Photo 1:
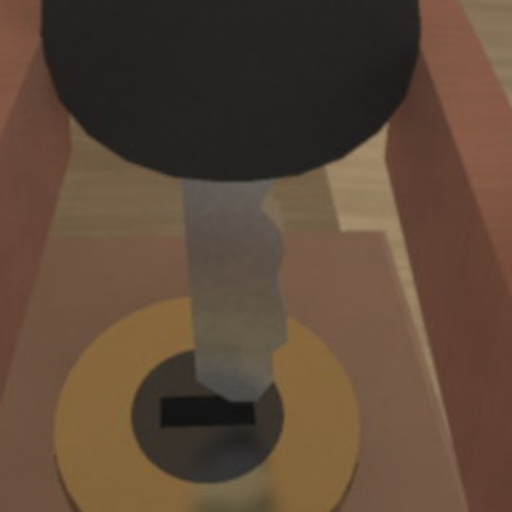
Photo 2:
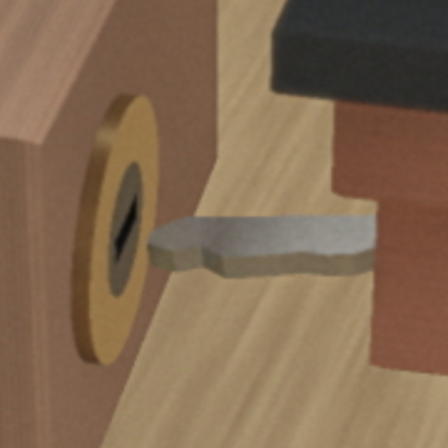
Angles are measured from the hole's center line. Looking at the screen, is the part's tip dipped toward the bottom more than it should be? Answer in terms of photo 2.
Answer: Yes

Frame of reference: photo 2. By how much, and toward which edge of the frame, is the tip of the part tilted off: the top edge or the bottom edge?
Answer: 7.1° toward the bottom edge

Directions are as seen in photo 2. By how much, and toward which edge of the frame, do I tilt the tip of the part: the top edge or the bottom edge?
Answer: 7.1° toward the top edge

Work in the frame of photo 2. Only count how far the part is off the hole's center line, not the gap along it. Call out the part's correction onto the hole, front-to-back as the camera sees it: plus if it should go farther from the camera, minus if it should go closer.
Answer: +3 mm

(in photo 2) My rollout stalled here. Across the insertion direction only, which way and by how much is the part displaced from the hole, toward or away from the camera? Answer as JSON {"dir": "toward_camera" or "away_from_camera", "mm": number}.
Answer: {"dir": "toward_camera", "mm": 3}

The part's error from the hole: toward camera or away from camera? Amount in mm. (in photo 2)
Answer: Toward camera, 3 mm.

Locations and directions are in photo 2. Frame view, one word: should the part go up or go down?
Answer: up
